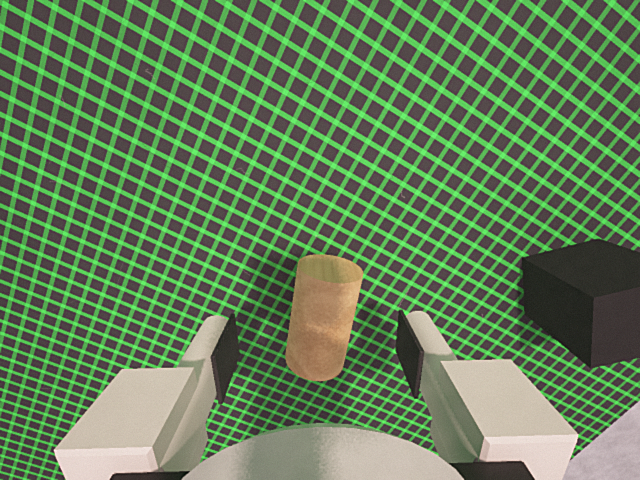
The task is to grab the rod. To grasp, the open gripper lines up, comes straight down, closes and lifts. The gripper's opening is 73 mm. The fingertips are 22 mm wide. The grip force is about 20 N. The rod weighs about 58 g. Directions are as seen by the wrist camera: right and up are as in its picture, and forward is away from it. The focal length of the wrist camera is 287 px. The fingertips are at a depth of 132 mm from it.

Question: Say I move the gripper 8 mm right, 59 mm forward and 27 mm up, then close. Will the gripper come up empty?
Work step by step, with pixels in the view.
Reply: Open fingertips: (274, 264) and (384, 262)
Their height above the table: 12 mm
Way in: clear.
The fingers overlap it by 30 mm from their tips.
Width at the pads: 43 mm
Once gripped, the pads press on it about 5° from head-on.
Weight: about 58 g
Center of mass: (322, 315), 32 mm horizontally from the middle of where it's gripped
The pads can hold that.
Answer: No.

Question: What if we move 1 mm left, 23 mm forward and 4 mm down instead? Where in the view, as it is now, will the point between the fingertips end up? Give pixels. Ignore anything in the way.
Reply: (315, 326)

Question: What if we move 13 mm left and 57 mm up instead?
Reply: (288, 207)

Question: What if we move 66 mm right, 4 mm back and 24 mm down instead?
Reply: (466, 388)

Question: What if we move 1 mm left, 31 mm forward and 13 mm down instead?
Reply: (316, 337)
